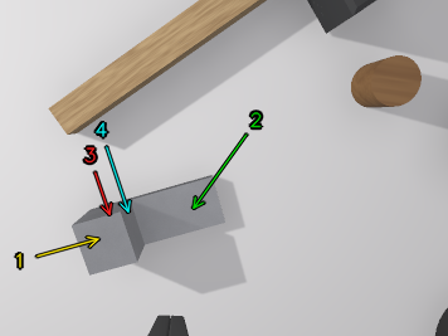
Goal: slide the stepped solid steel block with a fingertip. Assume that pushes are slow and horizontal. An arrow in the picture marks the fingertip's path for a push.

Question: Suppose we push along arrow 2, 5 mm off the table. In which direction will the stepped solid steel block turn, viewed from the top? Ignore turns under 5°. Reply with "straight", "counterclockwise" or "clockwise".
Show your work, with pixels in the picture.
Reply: The push goes from (246, 134) to (193, 208).
In the picture, it goes mostly down.
The center of mass is at (131, 227). Projected to the push's height, it's at (134, 222).
The push's line passes right of the center of mass.
Pushing down, right of the center of mass, turns it clockwise.
Answer: clockwise
